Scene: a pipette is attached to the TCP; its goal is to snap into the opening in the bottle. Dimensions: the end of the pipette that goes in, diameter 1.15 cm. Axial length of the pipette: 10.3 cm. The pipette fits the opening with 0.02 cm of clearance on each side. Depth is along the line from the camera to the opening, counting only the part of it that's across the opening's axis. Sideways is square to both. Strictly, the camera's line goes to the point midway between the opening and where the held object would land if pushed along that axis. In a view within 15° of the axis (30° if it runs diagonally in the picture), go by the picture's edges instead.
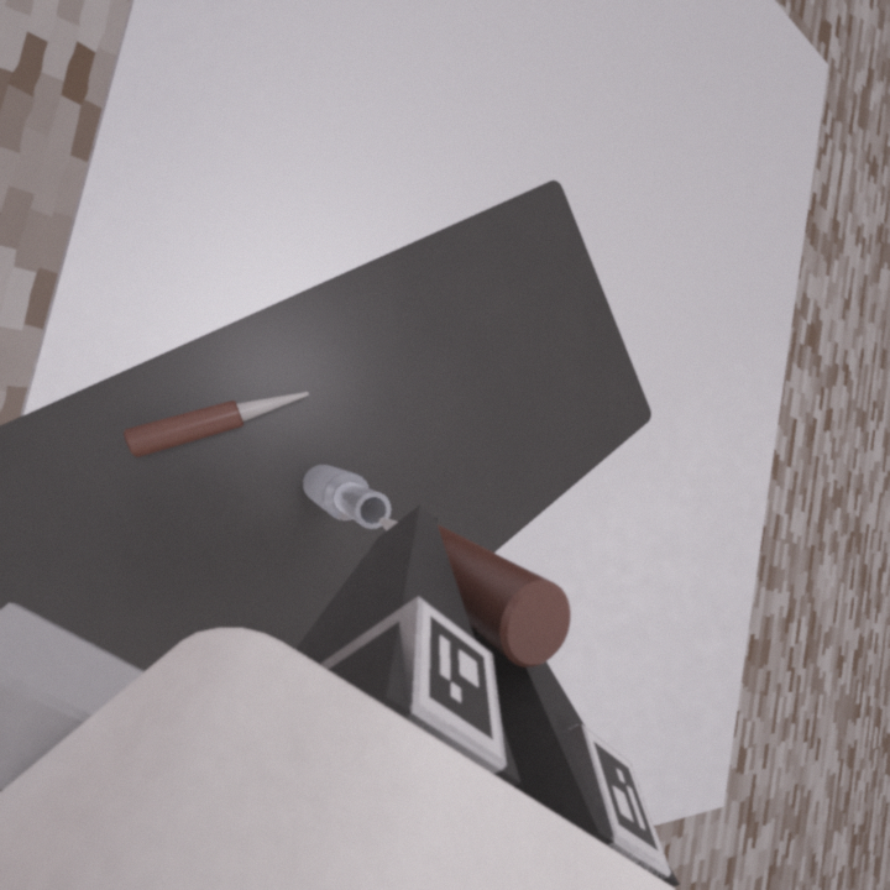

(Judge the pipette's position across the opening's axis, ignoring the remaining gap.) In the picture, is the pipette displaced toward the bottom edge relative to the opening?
Yes
